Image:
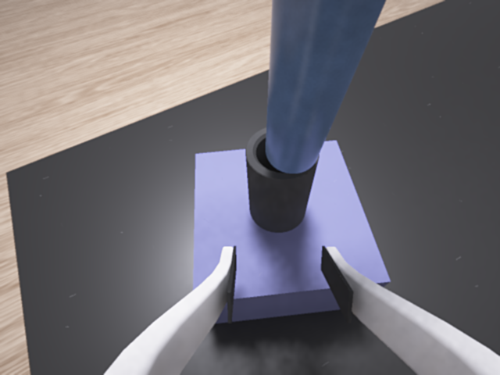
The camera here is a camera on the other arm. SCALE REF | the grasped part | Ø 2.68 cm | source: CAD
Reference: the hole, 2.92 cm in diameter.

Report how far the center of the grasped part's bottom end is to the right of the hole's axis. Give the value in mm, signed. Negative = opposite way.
5.1
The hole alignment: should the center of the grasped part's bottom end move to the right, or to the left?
left
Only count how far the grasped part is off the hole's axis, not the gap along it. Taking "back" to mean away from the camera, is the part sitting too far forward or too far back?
too far forward
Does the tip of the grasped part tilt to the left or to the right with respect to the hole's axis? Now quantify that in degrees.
left, 2.4 deg
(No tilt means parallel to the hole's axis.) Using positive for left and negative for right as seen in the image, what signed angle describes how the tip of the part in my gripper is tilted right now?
2.4°
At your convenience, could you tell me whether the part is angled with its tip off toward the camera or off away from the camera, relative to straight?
Away
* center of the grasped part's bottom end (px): (292, 149)
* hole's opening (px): (282, 150)
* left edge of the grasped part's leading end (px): (265, 146)
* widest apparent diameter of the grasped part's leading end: 53 px
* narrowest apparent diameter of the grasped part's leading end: 47 px
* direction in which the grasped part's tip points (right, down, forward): [0.03, 0.35, 0.94]
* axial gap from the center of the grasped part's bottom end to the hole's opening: 9.3 mm
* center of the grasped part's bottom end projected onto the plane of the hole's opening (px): (290, 161)
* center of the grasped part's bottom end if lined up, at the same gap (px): (283, 138)
